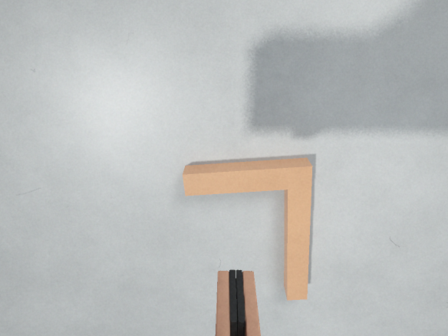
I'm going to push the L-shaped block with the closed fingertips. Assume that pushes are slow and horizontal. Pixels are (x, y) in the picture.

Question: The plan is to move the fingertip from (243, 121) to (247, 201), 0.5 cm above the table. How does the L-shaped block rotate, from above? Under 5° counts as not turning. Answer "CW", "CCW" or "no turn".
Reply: CCW
